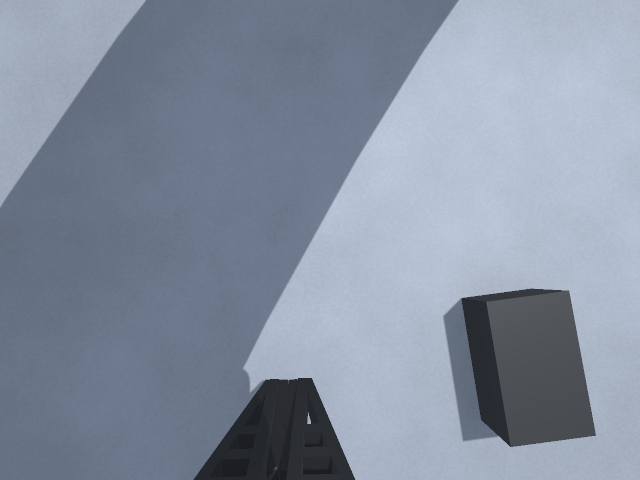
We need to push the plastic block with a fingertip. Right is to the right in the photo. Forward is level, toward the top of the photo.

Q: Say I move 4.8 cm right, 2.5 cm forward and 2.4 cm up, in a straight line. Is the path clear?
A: Yes

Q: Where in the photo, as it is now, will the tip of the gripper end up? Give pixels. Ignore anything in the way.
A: [494, 300]
